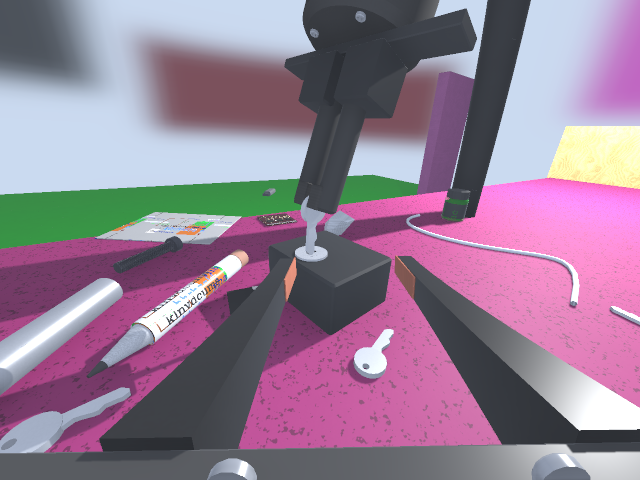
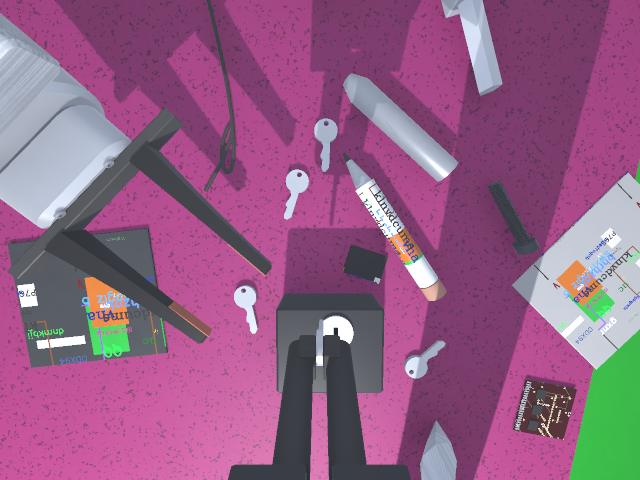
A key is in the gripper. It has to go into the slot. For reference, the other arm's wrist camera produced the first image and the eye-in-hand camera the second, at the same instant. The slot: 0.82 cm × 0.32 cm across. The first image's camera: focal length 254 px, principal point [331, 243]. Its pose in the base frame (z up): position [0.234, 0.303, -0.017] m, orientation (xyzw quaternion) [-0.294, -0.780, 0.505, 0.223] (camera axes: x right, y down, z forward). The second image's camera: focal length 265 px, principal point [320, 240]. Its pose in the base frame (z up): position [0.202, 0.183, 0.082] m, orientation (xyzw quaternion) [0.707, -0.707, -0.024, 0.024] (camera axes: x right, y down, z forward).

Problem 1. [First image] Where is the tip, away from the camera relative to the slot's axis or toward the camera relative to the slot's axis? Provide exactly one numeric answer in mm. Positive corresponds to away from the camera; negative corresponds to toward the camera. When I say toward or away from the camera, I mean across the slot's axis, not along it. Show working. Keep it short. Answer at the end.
The first image: tip at [310, 254], slot at [311, 252]
The second image: tip at [321, 323], slot at [335, 333]
Let g be the gap along the axis, d the offset away from the first image's camera, and s the offset to the right in the first image
s ≈ -0.6 mm
In the first image it looks -1.3 mm out along the axis: 0.91 g + 0.42 d = -1.3
In the second image it looks -8.6 mm across the axis (right is positive): 0.67 d - 0.74 s = -8.6
Solving: g = 4.8 mm, d = -13.5 mm
Final answer: -13.5
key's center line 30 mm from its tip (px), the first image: [313, 211]
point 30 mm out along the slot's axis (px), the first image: [312, 213]
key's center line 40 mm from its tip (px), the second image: [319, 355]
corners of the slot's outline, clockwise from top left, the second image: [333, 327], [338, 327], [338, 339], [333, 339]
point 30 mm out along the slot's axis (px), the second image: [339, 355]
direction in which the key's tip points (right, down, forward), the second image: [0.03, -0.10, 0.99]
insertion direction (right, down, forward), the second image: [0.00, -0.07, 1.00]
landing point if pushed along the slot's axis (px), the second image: [321, 320]
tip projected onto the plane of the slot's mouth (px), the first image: [310, 260]
